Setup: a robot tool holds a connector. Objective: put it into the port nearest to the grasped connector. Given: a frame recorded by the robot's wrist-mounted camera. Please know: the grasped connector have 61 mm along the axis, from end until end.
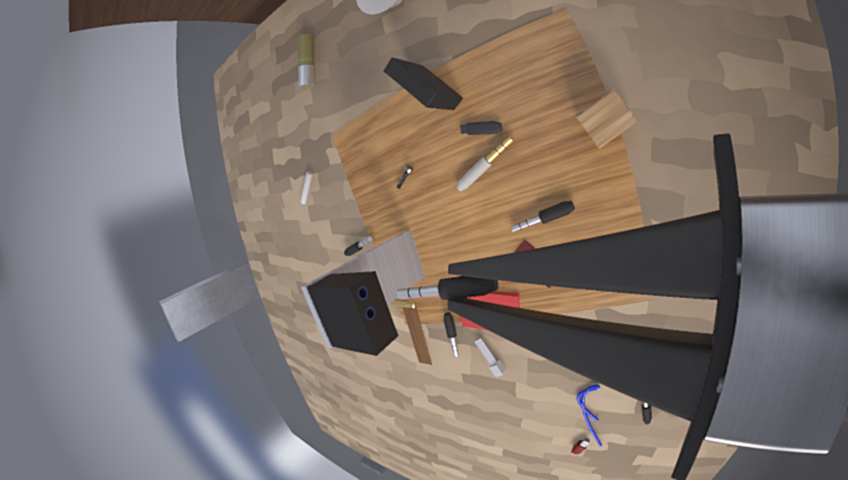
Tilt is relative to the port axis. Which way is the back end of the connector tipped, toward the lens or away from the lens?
Away from the lens
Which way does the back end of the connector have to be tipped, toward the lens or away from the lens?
Toward the lens
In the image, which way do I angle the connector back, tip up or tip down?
Tip up
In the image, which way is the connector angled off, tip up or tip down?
Tip down
